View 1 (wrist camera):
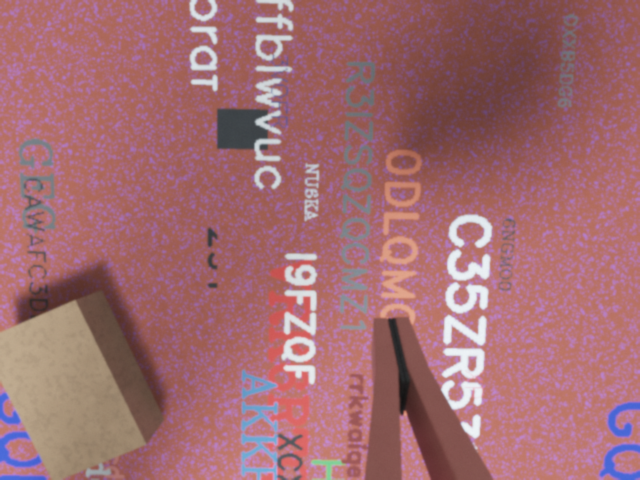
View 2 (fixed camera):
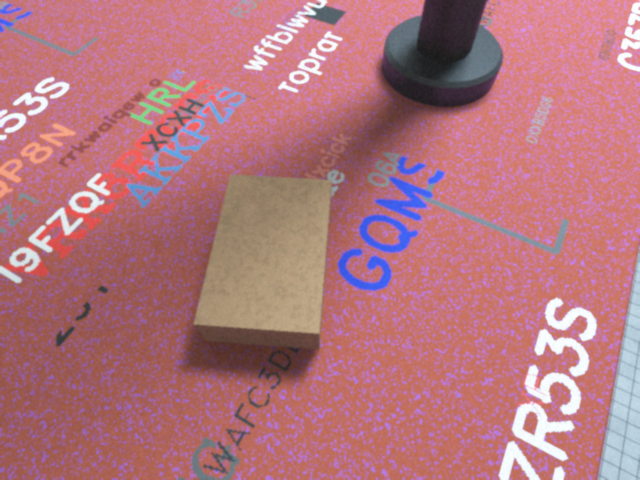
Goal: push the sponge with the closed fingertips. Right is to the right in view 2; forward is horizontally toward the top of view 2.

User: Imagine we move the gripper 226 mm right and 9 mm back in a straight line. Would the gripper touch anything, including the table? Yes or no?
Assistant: No
